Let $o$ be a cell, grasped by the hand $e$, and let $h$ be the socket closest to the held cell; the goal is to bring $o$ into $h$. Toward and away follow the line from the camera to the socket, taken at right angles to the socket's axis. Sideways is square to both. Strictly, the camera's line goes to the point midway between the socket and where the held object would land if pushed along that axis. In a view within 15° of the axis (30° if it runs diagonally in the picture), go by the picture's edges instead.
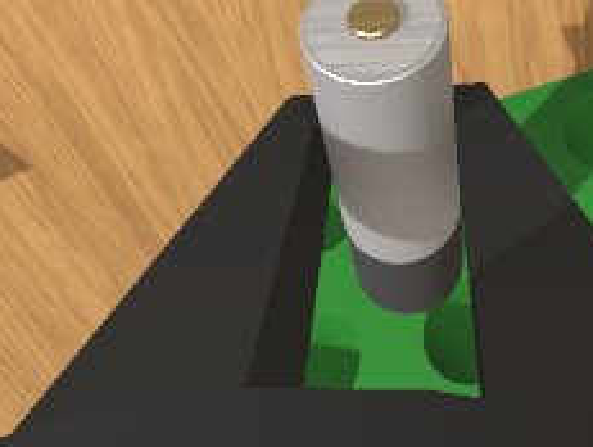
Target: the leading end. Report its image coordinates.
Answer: (409, 259)

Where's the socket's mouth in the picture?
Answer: (475, 323)

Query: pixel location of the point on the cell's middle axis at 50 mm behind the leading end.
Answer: (386, 106)

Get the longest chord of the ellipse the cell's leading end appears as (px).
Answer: 109 px

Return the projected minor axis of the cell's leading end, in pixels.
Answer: 105 px

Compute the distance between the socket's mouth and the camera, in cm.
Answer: 18.7 cm

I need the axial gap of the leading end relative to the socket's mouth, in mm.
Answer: 17.2 mm

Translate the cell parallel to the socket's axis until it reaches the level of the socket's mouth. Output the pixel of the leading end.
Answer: (442, 303)

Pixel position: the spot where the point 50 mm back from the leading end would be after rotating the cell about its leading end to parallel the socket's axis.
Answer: (285, 99)

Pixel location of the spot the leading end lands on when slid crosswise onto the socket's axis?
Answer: (442, 279)

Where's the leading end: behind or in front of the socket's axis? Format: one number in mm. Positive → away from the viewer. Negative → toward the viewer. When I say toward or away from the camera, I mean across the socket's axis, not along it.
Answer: +8.3

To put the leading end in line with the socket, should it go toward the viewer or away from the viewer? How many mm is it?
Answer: Toward, 8.3 mm

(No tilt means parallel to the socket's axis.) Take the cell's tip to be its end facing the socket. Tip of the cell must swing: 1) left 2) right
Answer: 2

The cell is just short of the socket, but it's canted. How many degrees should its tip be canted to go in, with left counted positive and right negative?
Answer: -13°

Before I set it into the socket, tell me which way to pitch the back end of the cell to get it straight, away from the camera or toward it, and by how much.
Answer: Away from the camera by 16°

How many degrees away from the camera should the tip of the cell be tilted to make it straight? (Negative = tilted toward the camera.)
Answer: -16°
